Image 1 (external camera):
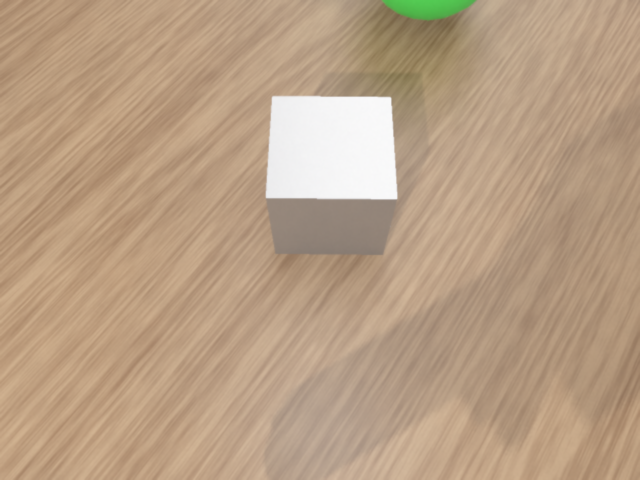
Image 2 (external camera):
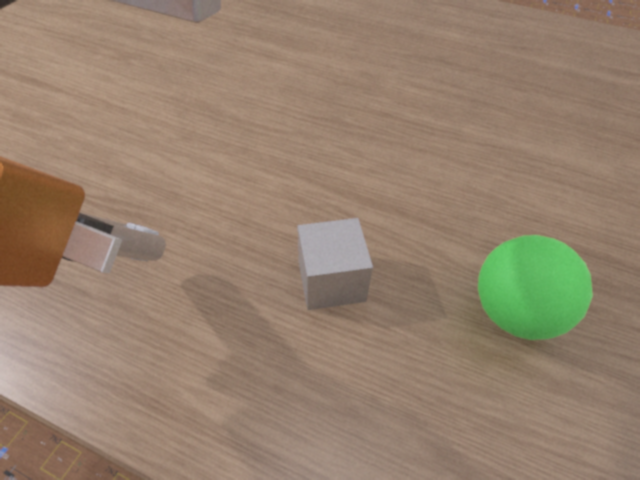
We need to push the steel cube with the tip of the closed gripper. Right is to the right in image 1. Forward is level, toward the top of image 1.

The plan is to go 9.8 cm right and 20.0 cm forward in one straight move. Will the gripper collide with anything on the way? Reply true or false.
true
